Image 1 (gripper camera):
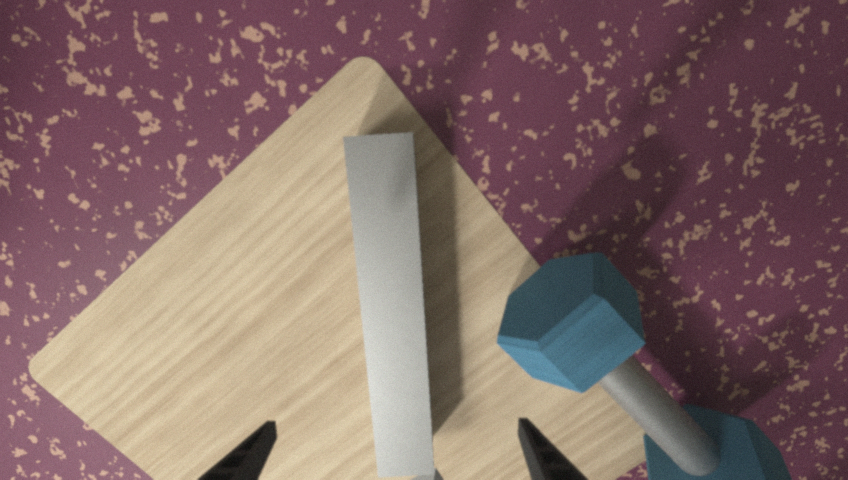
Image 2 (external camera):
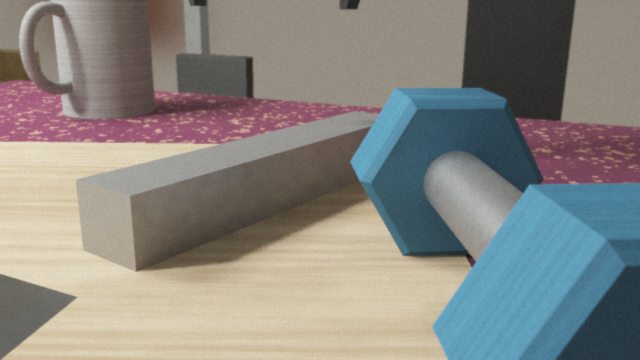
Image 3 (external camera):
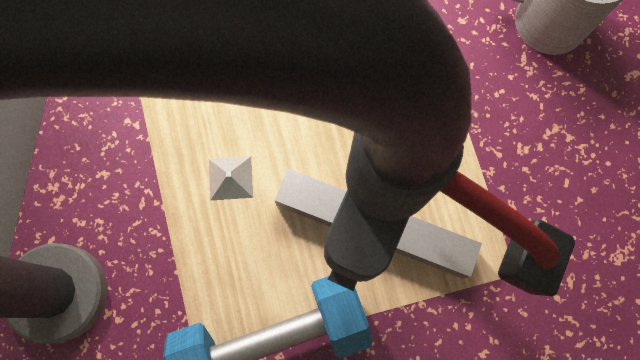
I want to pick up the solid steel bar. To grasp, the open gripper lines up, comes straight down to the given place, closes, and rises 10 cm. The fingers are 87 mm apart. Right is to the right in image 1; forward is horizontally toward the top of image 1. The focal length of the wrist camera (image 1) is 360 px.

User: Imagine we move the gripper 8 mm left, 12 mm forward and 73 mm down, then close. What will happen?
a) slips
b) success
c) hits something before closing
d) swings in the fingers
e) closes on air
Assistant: b

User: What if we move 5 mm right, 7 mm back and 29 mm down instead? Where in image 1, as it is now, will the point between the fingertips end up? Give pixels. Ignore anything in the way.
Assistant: (413, 392)

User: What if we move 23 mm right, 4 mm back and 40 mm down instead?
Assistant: (451, 374)

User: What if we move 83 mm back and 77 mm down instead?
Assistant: (407, 453)

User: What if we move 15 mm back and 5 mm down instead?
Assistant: (398, 452)

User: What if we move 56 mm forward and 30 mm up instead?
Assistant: (385, 320)
